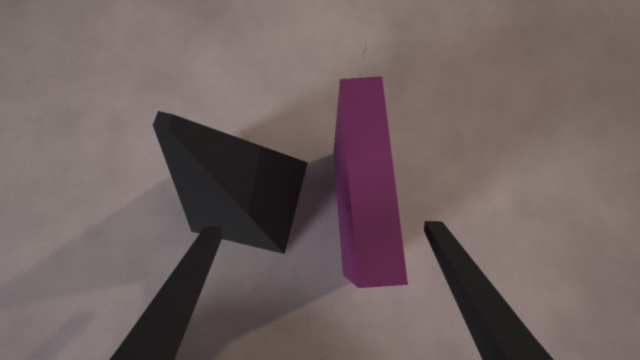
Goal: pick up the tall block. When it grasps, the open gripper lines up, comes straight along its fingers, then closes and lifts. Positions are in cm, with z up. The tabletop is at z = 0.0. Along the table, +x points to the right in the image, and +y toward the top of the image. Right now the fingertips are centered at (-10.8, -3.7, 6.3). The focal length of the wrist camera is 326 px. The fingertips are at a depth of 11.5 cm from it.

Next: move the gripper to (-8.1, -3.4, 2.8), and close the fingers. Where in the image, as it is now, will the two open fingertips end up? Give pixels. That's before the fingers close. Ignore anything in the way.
(304, 230) and (459, 226)

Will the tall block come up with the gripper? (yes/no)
yes

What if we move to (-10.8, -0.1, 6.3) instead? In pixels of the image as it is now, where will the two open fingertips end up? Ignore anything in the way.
(228, 135) and (417, 130)

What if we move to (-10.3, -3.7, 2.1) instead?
(259, 238) and (408, 234)

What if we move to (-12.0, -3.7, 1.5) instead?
(228, 238) and (371, 235)

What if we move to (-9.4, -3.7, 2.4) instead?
(277, 237) and (429, 233)

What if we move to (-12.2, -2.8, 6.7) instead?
(180, 204) and (384, 198)
